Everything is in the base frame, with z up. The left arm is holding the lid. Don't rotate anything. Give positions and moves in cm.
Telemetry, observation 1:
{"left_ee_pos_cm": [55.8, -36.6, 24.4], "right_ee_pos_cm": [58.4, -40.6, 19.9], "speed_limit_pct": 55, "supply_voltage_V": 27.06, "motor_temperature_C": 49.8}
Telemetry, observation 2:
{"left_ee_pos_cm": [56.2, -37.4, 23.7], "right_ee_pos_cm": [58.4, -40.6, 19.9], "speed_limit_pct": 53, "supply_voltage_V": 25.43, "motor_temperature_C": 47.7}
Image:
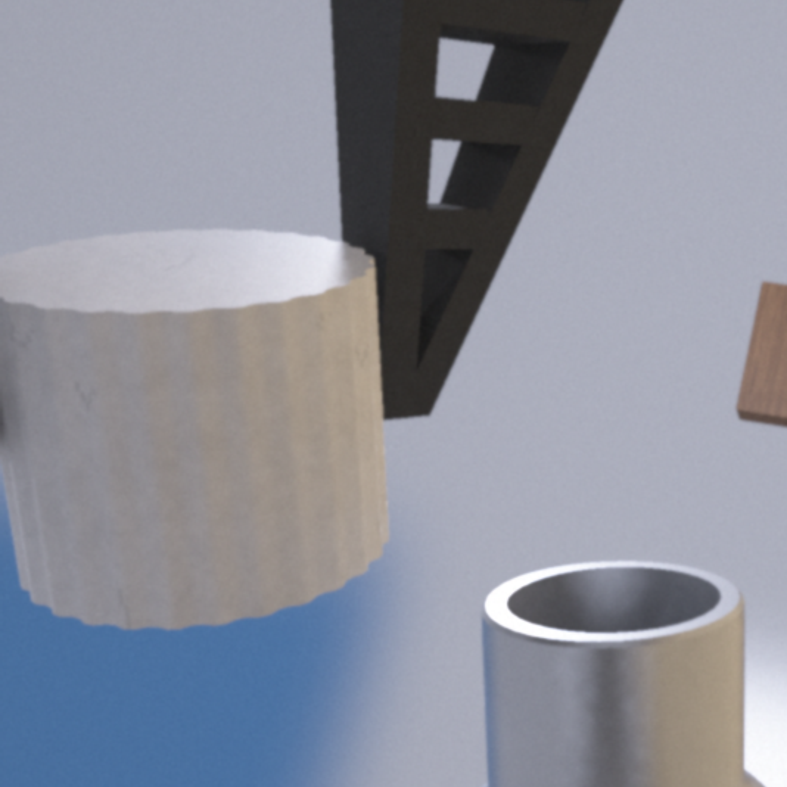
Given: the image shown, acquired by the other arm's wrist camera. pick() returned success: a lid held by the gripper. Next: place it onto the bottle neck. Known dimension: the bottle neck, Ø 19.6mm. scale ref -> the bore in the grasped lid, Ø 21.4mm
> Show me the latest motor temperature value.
47.7 C
